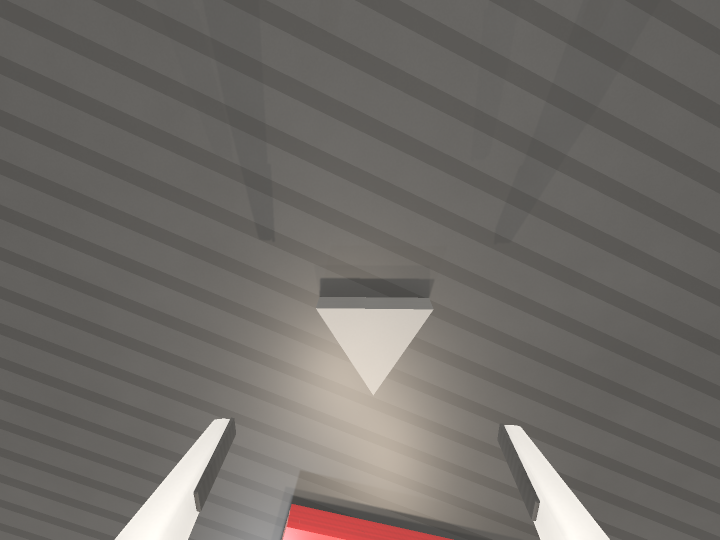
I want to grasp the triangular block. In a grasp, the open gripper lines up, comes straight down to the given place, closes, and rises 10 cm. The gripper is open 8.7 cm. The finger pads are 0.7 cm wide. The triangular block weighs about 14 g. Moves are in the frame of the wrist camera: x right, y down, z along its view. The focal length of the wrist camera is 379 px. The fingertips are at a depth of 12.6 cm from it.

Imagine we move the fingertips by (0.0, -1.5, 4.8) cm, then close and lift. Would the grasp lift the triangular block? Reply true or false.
false
